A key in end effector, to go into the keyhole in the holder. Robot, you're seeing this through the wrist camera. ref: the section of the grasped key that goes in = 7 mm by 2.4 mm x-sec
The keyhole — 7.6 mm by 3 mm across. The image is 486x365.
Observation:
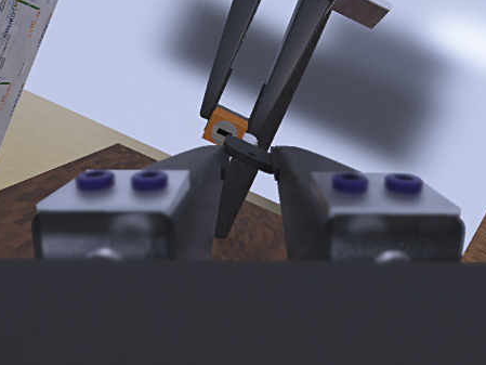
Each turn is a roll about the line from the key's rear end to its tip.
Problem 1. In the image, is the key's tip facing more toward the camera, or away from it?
away
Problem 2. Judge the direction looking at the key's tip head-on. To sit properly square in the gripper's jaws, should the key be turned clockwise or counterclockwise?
clockwise
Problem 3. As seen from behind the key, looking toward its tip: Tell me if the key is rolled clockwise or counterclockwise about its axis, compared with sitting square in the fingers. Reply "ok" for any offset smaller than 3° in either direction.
clockwise
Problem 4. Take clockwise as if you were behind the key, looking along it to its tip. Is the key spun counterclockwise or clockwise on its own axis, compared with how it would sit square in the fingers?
clockwise
